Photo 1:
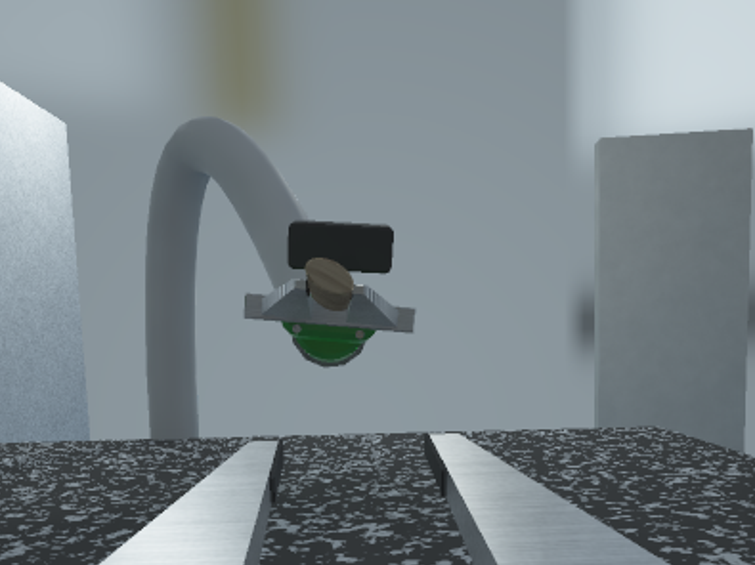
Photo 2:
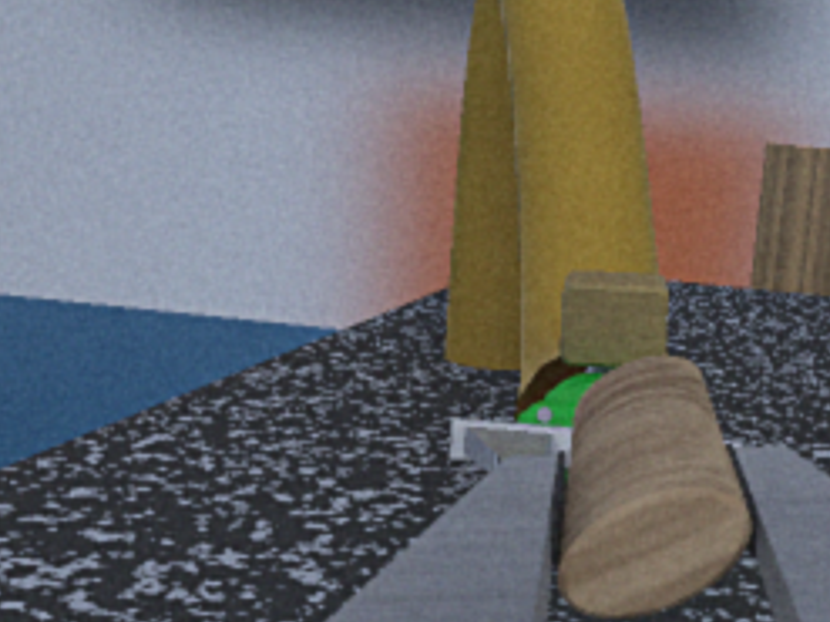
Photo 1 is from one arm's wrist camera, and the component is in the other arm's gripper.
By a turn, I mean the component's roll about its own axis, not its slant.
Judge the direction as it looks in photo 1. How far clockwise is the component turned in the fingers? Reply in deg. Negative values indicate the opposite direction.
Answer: 23

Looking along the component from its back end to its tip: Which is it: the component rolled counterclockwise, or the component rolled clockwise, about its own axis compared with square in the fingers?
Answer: Counterclockwise

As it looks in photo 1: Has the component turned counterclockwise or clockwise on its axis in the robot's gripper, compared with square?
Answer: Clockwise

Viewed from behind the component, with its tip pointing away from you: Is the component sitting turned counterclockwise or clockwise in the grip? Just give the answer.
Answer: Counterclockwise
